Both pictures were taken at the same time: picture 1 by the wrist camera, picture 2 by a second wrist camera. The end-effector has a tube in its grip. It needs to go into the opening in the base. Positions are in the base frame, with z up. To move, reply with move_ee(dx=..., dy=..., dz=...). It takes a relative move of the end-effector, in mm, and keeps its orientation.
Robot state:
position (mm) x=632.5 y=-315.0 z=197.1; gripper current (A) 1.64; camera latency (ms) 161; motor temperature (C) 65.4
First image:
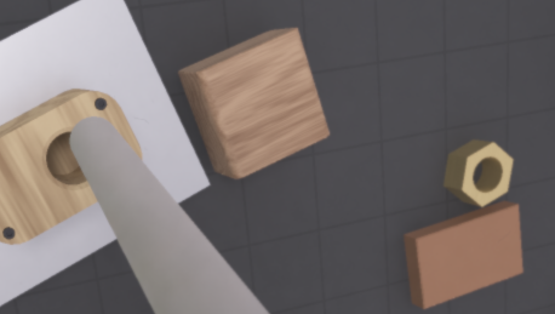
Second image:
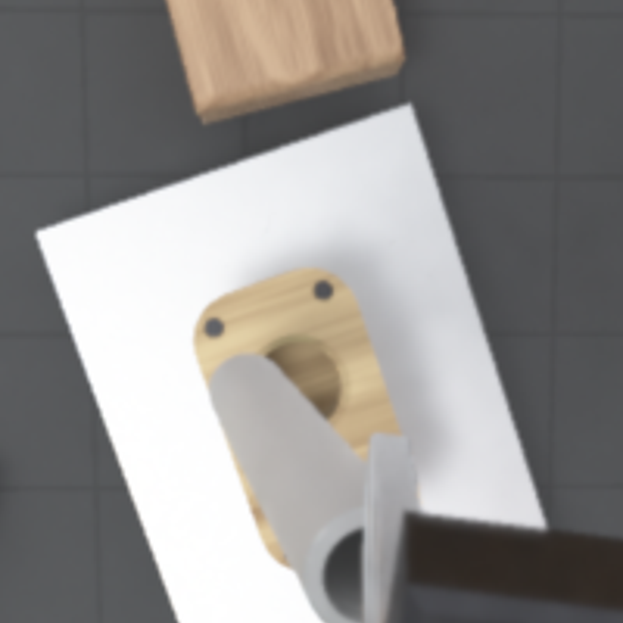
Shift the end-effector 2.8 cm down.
move_ee(dx=0.0, dy=0.0, dz=-28.0)
